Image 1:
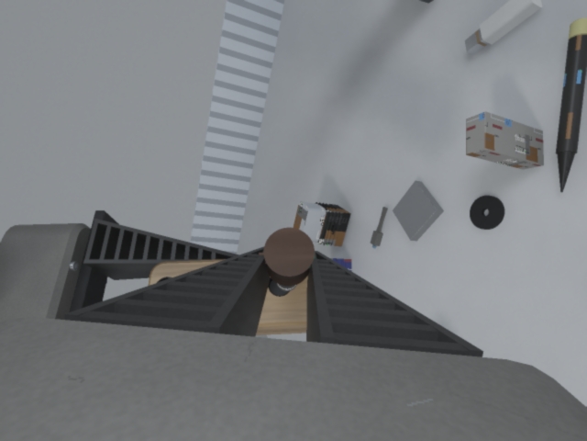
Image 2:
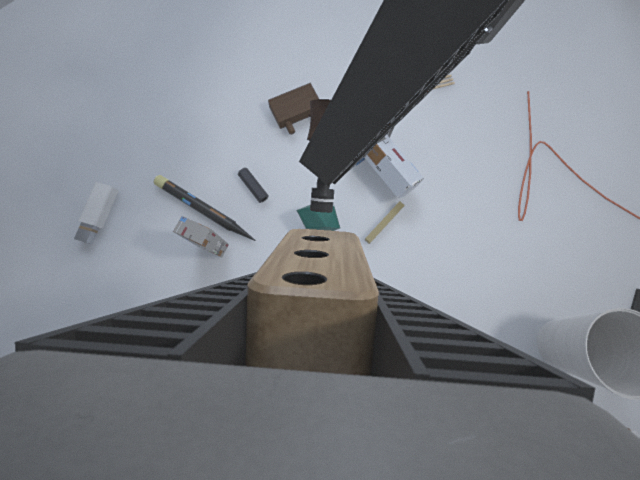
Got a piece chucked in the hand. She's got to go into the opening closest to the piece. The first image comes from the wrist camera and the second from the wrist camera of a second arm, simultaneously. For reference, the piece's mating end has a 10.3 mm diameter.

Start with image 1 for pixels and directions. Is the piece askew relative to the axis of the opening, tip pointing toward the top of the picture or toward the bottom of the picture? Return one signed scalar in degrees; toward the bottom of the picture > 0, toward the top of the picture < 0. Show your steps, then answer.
Tip at (287, 280)
30 mm back along its center line: (288, 263)
If it were straight, that would be at (286, 261)
The difference has a component of 1.9 px toward the bottom of the picture
At about 2.4 px/mm, that's 1.9 / 2.4 = 0.8 mm
Its rear end leans asin(0.8 / 30) = 2° that way, so its tip points toward the top of the picture
=> -2
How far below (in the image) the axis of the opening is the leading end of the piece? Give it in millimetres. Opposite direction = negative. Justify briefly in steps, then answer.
Tip at (287, 280), opening at (279, 284)
Gap along the axis ≈ 11.8 mm
Pushed straight in, it lands at (287, 286)
Its miss has a component of 2.6 px toward the bottom of the picture
Scale that way ≈ 1.92 px/mm
Offset = 2.6 / 1.92 = 1.4 mm
=> 1.4
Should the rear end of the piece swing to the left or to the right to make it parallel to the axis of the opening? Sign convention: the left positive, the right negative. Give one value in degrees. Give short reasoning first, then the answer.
Tip at (287, 280)
30 mm back along its center line: (288, 263)
If it were straight, that would be at (286, 261)
The difference has a component of 1.9 px to the right
At about 2.49 px/mm, that's 1.9 / 2.49 = 0.8 mm
Its rear end leans asin(0.8 / 30) = 2° that way, so its tip points to the left
=> 2
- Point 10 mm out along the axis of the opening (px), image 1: (279, 279)
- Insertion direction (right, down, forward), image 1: [-0.01, 0.45, 0.90]
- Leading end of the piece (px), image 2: (321, 211)
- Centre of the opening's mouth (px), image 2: (315, 238)
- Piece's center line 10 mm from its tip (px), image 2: (323, 189)
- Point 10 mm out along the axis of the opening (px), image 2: (317, 216)
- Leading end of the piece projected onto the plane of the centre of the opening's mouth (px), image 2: (319, 237)
